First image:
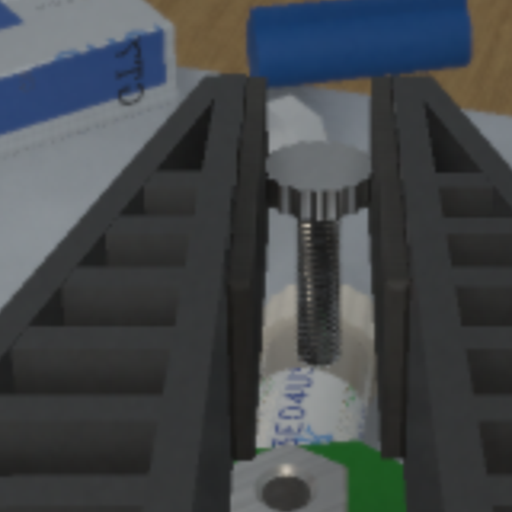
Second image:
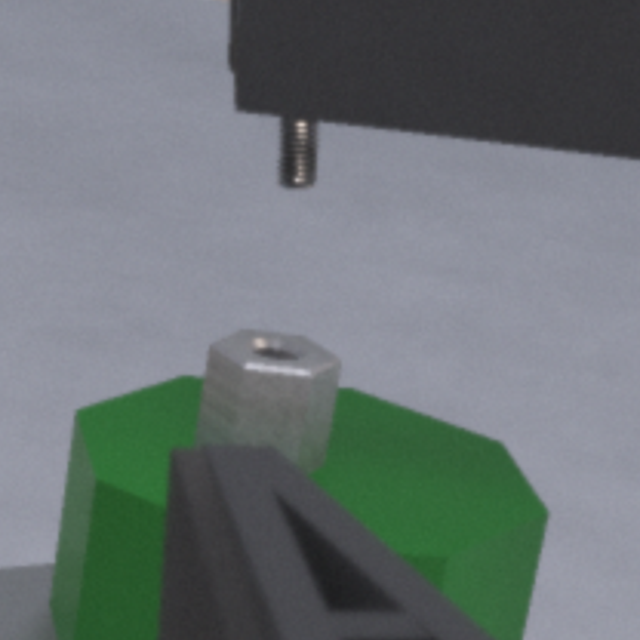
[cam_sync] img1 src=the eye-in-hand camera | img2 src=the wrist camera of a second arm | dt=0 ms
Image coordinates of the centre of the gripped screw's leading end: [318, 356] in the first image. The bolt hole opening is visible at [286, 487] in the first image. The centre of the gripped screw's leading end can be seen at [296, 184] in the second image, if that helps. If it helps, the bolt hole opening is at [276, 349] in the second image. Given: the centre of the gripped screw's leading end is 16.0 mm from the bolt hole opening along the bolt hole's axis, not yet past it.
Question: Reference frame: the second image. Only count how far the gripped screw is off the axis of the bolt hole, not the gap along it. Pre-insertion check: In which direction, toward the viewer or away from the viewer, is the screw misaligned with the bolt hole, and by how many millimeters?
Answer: Away from the viewer, 3 mm

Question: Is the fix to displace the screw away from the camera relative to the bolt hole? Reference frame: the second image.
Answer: No

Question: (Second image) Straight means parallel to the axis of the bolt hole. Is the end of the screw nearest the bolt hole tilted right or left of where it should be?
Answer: right

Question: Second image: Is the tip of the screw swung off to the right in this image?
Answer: Yes.
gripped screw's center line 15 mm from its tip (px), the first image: [318, 208]
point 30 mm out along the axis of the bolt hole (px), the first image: [285, 231]
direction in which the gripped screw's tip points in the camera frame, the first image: [-0.01, 0.90, 0.43]
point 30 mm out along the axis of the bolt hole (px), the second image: [325, 50]
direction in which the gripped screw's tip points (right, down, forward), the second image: [0.03, 0.92, 0.39]
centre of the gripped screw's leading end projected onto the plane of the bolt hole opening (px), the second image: [271, 339]
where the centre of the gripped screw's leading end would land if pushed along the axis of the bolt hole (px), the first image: [317, 485]

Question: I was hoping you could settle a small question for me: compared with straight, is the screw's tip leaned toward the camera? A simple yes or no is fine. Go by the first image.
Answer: Yes

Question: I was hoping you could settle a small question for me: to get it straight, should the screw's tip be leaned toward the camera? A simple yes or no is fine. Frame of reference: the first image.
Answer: No
